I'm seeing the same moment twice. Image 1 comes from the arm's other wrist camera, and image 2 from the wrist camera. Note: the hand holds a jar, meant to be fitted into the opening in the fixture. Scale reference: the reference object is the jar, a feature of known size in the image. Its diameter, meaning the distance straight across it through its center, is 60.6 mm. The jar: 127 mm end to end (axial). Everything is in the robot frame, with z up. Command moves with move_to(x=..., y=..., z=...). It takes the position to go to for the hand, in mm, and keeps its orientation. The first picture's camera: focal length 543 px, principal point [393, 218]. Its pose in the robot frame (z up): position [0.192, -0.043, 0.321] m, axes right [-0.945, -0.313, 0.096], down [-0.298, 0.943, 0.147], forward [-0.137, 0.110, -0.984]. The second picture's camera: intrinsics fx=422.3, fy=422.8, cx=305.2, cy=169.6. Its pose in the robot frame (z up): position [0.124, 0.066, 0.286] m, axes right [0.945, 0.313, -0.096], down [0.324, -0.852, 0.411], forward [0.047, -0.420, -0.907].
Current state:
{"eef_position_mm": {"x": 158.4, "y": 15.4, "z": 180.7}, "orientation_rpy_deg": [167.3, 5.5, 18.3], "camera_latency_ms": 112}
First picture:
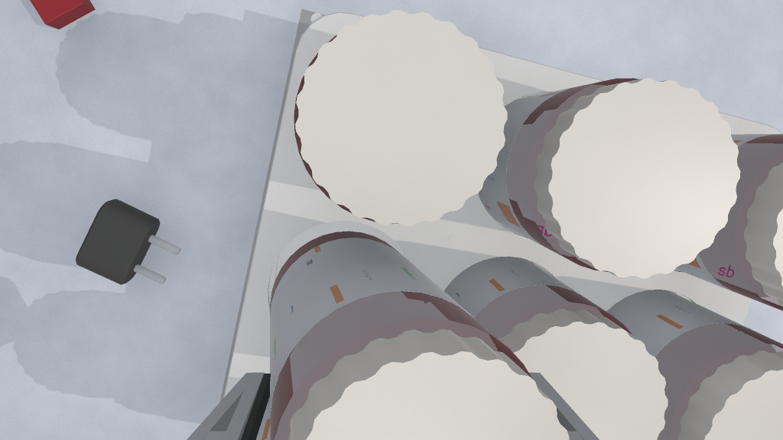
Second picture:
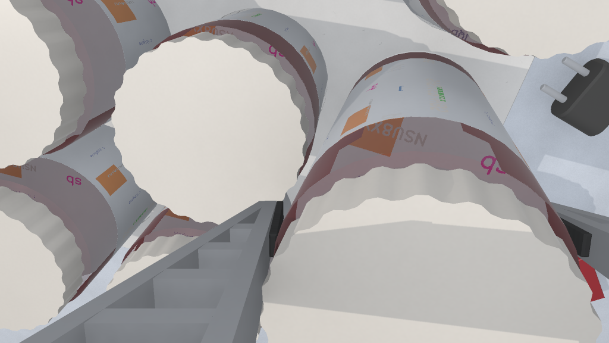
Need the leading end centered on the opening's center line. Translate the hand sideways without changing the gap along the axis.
move_to(x=159.7, y=13.8, z=180.7)
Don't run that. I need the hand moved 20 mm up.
move_to(x=158.4, y=15.4, z=200.7)
